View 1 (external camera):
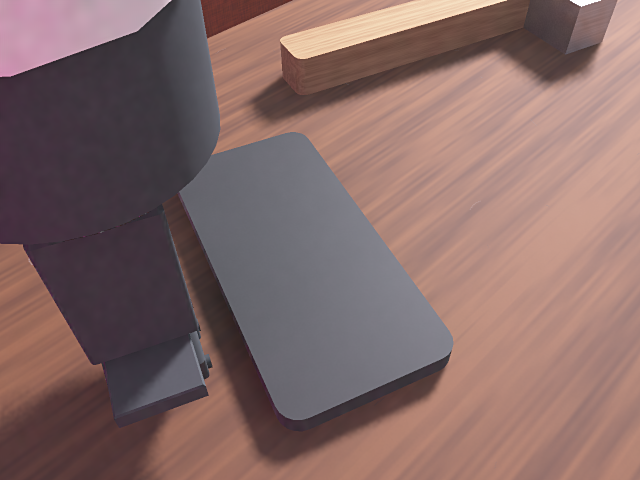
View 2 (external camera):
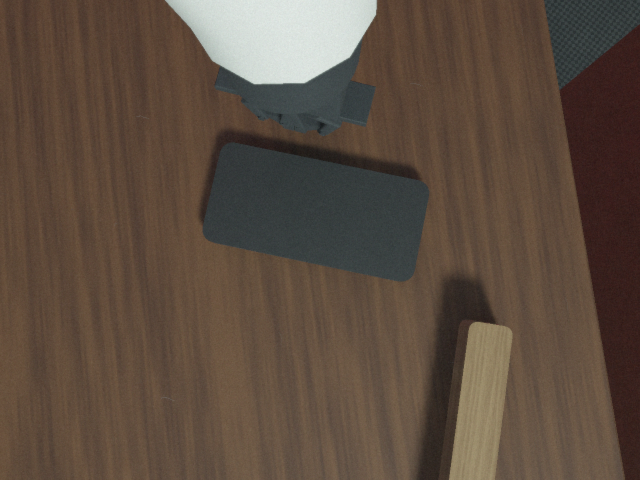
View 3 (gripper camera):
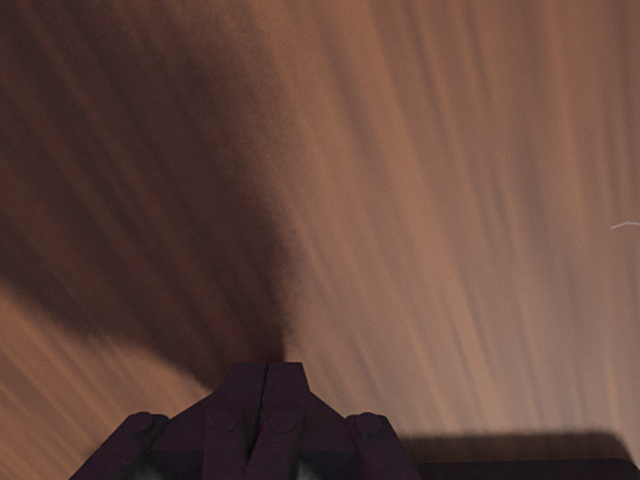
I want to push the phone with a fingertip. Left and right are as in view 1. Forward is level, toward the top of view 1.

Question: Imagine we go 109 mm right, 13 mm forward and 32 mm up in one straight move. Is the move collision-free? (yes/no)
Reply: yes
